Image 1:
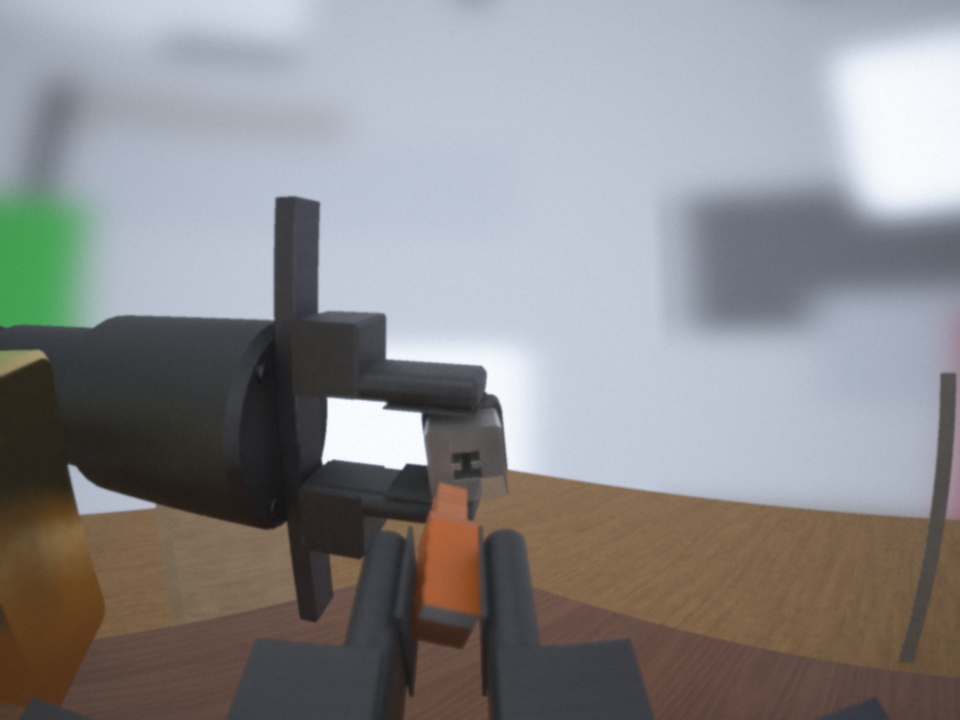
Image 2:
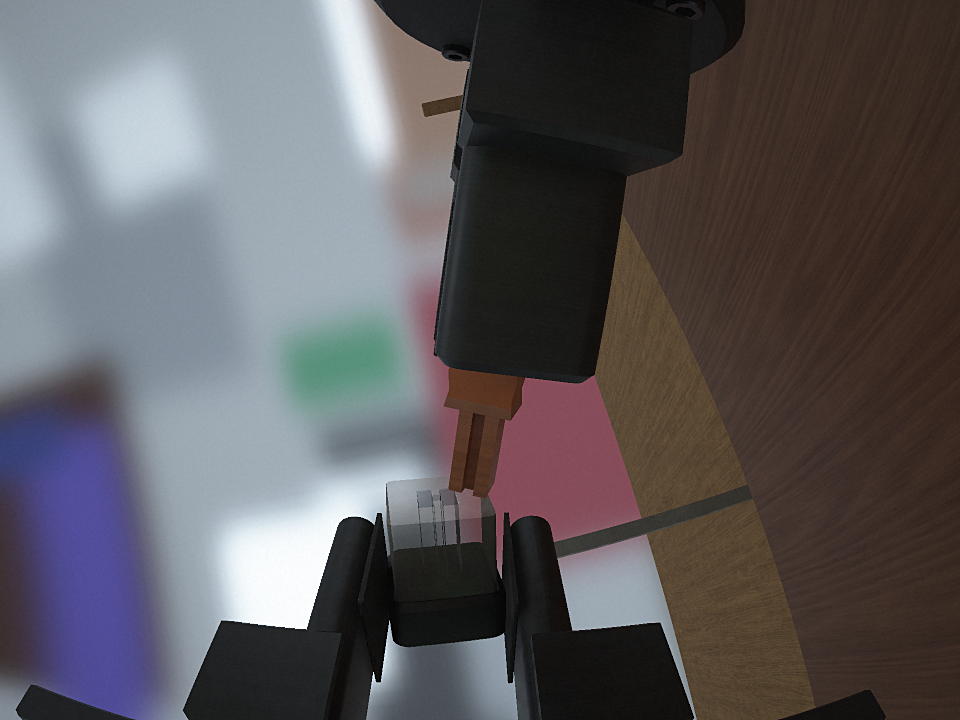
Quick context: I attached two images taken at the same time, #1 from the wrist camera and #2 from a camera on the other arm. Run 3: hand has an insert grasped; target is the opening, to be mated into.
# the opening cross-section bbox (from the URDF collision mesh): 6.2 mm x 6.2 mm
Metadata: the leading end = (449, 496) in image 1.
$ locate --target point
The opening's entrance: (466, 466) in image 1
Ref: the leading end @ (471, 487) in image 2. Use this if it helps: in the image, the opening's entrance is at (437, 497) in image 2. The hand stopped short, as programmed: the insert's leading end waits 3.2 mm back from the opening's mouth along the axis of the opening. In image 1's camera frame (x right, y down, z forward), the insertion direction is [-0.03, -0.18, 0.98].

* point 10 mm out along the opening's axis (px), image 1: (467, 484)
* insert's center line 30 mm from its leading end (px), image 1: (445, 598)
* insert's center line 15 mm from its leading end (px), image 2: (486, 394)
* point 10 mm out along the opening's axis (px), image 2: (433, 439)
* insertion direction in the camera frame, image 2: [0.04, 0.98, 0.20]
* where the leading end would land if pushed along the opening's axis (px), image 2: (472, 505)
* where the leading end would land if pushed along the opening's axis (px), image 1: (449, 490)
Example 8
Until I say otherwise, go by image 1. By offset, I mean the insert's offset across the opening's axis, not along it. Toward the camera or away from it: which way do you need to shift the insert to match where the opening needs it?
Toward
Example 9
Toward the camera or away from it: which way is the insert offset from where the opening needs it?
Away
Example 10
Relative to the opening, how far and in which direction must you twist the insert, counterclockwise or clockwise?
Twist it 24° counterclockwise.
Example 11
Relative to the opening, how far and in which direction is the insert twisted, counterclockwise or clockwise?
It's twisted 24° clockwise.
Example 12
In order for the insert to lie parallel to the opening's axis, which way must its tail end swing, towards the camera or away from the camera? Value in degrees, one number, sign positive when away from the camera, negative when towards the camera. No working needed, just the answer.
-10
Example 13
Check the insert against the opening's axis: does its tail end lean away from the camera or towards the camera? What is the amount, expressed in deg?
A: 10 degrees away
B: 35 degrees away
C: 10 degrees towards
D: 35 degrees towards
A
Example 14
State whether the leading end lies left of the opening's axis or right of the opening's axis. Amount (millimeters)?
left, 3.7 mm
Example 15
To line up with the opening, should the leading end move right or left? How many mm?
right, 3.7 mm
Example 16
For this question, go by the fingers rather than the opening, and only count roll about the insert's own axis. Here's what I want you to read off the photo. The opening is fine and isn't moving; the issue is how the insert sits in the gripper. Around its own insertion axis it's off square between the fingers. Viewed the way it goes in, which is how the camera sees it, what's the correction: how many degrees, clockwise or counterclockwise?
19 degrees counterclockwise
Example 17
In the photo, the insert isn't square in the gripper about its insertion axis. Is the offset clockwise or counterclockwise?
Clockwise
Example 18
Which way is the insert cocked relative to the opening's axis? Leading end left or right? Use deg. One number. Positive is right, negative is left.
1
